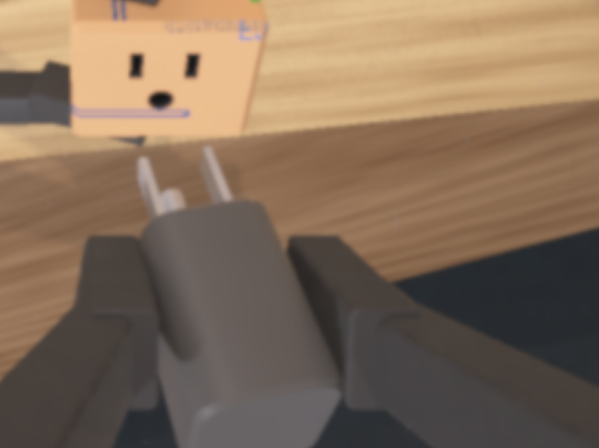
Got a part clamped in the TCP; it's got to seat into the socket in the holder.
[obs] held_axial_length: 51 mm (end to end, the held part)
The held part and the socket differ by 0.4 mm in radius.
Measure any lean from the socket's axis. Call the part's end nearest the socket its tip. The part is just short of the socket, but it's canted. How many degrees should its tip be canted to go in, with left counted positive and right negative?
-10°

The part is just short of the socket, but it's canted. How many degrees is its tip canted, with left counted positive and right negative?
+10°

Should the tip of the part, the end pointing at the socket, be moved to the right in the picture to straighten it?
Yes

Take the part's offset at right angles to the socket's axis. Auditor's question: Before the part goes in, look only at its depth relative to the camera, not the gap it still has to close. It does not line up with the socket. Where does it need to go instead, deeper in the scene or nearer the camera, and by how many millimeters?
Deeper in the scene, 3.2 mm

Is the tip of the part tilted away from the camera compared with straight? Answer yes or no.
no

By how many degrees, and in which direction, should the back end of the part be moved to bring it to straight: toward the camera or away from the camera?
2°, toward the camera
